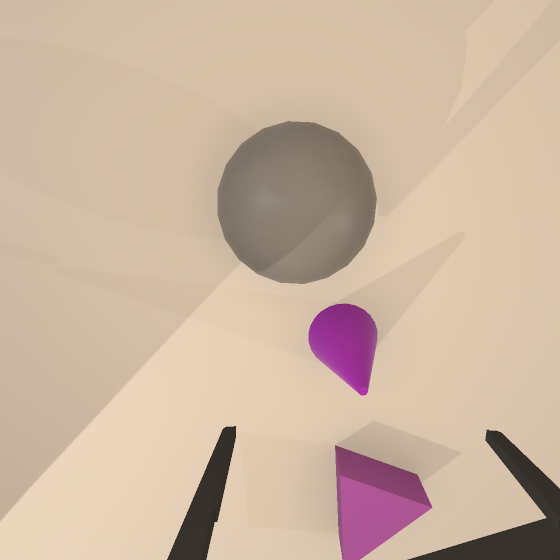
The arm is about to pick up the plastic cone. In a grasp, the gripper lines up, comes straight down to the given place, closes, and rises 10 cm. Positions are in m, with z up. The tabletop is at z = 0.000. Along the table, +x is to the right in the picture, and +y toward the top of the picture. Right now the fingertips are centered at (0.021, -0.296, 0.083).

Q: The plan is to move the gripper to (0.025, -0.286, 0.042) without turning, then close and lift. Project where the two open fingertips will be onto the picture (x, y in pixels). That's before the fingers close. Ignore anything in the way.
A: (255, 361) and (454, 363)

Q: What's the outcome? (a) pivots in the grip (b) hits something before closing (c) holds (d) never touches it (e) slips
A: c

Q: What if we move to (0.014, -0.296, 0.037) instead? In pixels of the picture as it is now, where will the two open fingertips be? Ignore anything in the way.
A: (235, 376) and (426, 378)

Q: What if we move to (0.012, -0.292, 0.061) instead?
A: (224, 392) and (442, 395)

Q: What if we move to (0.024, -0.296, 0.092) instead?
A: (242, 445) and (507, 449)

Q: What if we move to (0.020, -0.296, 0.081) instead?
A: (234, 428) and (480, 431)

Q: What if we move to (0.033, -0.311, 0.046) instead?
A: (271, 413) and (468, 415)

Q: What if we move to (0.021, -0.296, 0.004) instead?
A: (254, 350) and (418, 351)

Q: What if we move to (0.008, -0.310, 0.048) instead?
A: (222, 411) and (420, 414)
